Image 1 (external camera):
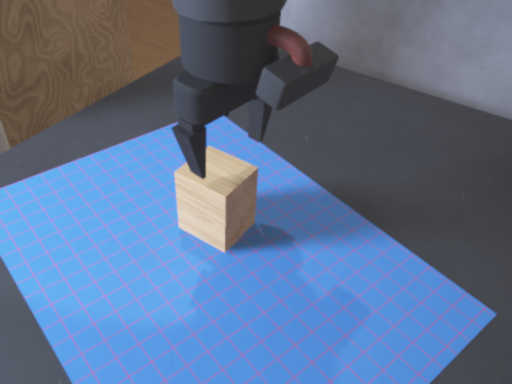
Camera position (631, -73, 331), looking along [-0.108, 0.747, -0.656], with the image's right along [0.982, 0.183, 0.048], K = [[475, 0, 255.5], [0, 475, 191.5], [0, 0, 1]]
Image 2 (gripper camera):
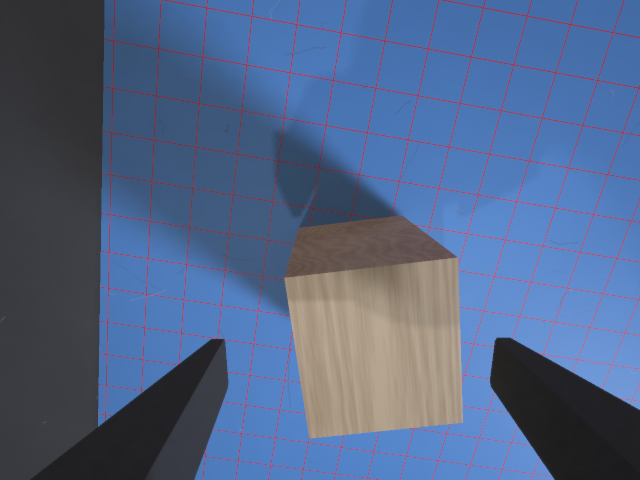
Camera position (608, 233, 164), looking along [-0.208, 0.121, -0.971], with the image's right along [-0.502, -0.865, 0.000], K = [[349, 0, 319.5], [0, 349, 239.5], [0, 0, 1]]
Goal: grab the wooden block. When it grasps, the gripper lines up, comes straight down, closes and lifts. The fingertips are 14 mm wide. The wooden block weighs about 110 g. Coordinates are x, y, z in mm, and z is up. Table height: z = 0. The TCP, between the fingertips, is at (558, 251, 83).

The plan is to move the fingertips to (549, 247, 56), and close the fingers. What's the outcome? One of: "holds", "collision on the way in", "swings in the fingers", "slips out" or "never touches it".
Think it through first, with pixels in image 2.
Open fingertips: (269, 331) and (472, 329)
Their height above the table: 56 mm
Way in: clear.
The fingers overlap it by 13 mm from their tips.
Width at the pads: 51 mm
Once gripped, the pads press on it about 5° from head-on.
Weight: about 110 g
Center of mass: (364, 305), 1 mm horizontally from the middle of where it's gripped
The pads can hold that.
Answer: holds
